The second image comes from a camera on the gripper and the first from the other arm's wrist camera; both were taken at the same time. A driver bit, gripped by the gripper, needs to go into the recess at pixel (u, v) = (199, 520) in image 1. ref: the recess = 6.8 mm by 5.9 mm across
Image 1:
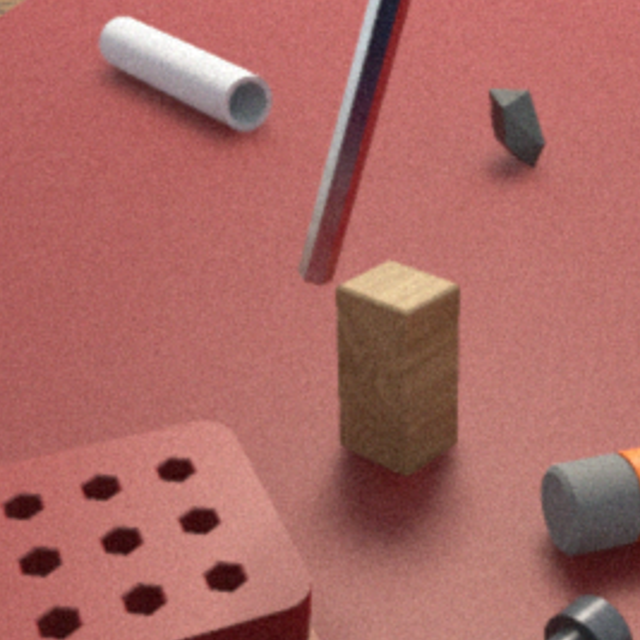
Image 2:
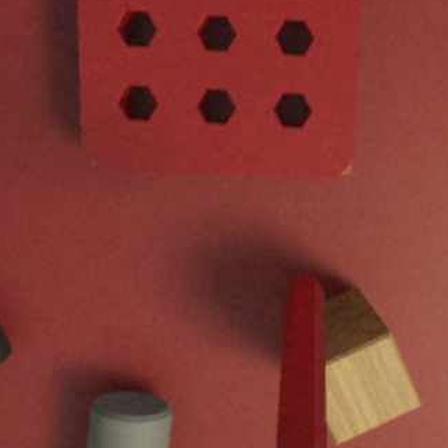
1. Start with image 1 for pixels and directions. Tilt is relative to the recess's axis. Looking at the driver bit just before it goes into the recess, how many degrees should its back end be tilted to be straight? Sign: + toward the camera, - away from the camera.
+4°

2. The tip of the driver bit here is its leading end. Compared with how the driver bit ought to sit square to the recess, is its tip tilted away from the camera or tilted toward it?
Toward it

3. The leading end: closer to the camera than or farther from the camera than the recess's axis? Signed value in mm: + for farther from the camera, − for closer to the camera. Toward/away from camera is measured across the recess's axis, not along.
+24.3

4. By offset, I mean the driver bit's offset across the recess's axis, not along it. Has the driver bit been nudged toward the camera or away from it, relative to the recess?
Away from it

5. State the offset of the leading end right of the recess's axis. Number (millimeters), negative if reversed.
+19.8

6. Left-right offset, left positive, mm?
-19.8 mm
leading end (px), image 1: (314, 278)
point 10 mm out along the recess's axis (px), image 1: (197, 473)
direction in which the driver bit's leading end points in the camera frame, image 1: [-0.27, 0.87, 0.42]
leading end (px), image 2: (305, 290)
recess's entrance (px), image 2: (215, 106)
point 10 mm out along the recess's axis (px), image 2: (210, 109)
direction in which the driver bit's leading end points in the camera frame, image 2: [-0.08, -0.47, 0.88]
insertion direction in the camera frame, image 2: [-0.10, -0.25, 0.96]
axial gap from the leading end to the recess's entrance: 31.5 mm
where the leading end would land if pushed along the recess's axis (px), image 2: (303, 251)
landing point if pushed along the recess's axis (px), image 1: (312, 425)

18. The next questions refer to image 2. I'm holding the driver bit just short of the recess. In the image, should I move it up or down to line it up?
up

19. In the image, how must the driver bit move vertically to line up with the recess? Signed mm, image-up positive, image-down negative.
+27.3 mm
